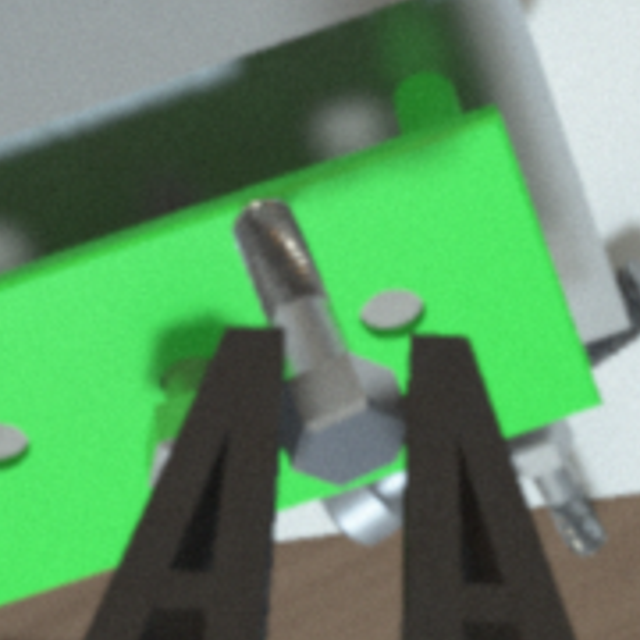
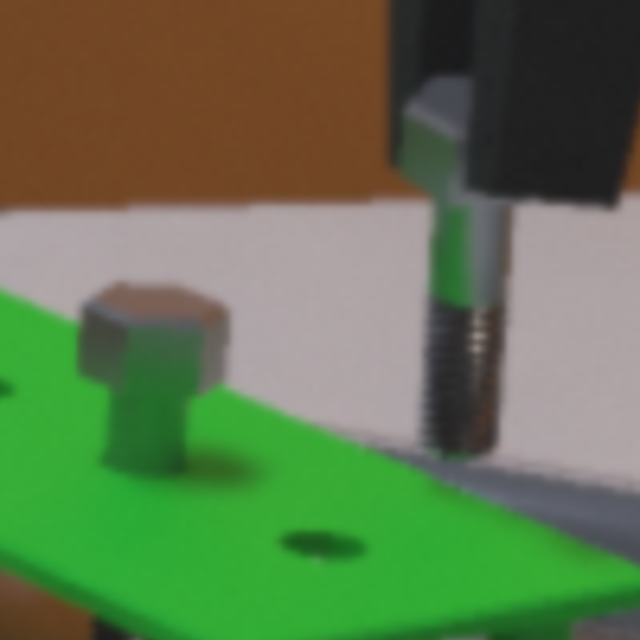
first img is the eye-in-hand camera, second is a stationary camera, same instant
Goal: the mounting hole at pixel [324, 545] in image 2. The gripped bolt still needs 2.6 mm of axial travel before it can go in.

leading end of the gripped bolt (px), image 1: (262, 221)
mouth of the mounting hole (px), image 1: (392, 314)
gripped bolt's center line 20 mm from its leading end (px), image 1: (344, 422)
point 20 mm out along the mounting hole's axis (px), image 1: (435, 498)
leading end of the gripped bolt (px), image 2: (457, 443)
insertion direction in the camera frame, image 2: [-0.11, 0.91, 0.40]
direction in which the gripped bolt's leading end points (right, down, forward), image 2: [-0.09, 0.81, 0.57]
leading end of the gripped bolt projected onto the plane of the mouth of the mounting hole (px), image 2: (453, 484)
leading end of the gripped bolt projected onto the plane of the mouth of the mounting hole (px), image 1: (258, 200)
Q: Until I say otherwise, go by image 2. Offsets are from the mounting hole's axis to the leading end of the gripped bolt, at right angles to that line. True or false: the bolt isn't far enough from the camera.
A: False
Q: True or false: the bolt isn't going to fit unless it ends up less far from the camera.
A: True
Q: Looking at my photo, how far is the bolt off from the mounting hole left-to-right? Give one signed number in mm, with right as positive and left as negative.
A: +7 mm
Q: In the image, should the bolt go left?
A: Yes
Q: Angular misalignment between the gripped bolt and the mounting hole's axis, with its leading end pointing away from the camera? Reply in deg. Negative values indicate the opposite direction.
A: 11.5
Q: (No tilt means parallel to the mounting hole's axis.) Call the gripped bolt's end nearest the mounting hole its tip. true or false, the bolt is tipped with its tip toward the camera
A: false
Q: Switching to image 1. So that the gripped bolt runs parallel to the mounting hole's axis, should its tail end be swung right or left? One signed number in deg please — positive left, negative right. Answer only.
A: 8.8
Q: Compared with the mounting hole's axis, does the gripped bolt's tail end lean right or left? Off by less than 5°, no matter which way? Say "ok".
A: right
